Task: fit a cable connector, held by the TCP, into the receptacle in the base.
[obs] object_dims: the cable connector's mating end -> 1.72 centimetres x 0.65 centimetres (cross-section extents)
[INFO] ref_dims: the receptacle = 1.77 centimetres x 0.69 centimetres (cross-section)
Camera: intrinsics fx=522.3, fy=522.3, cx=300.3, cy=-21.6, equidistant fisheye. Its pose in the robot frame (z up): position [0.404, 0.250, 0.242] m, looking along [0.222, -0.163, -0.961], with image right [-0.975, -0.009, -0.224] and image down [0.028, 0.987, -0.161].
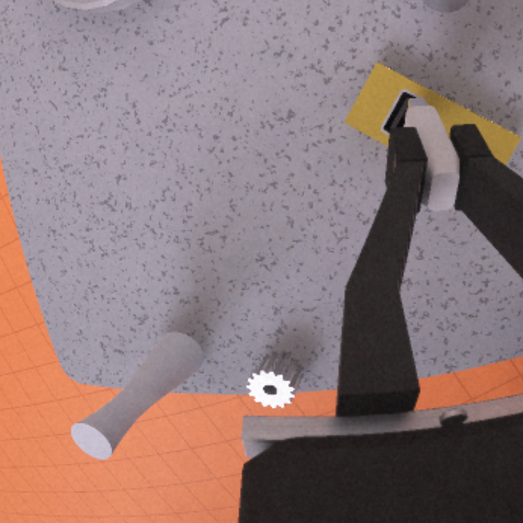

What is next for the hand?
Tilt the cable connector's rear end 12° left and 25° up in the image, pivoting on its tip. Twist it 26° clockwise, as seen from its rear end. Move the cable connector 5.9 mm left. Then slide it straight in.
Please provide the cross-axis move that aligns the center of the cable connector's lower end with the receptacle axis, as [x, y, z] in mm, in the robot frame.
[5.9, -0.4, 0.0]
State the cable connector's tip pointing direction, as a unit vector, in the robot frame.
[0.21, -0.42, -0.89]
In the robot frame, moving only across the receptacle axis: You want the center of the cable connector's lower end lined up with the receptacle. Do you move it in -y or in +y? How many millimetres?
-y, 0.4 mm
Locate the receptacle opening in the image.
[400, 114]
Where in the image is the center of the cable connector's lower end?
[414, 117]
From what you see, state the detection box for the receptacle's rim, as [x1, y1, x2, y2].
[382, 90, 418, 137]
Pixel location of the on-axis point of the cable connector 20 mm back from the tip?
[425, 145]
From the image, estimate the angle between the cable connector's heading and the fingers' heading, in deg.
0°
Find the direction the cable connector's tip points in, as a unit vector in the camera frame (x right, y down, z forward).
[0.00, -0.26, 0.97]
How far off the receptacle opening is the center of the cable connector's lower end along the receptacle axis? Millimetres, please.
Hard to tell from nearly end-on: about 0 to 20 mm. A look from the side would help.
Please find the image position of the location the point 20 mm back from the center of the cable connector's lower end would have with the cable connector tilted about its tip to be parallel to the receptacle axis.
[414, 123]
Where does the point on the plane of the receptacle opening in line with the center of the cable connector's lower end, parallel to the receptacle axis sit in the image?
[415, 115]
